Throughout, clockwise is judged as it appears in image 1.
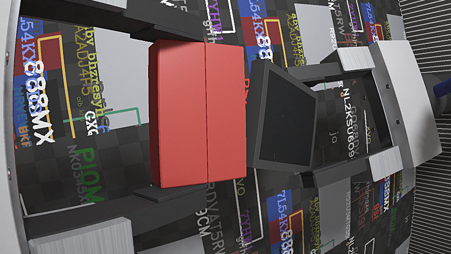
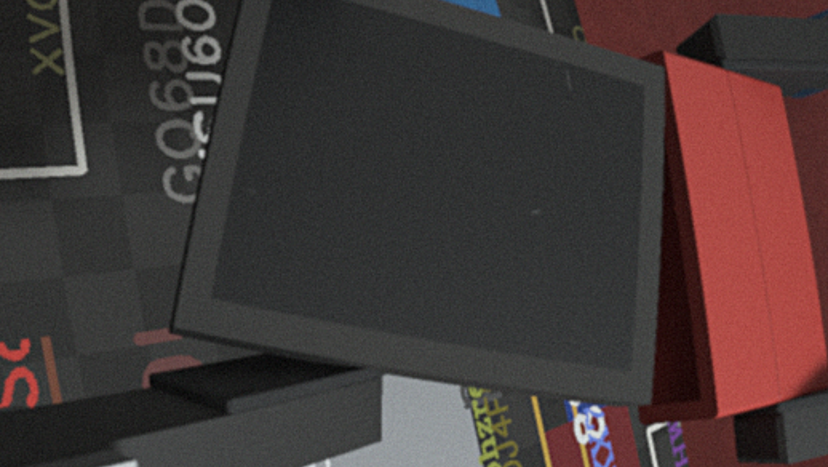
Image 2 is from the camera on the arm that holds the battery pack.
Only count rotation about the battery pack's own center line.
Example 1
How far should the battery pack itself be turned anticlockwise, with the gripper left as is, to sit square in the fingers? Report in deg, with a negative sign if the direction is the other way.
17

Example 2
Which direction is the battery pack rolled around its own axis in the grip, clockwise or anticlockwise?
Clockwise

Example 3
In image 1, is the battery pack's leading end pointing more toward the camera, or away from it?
Toward
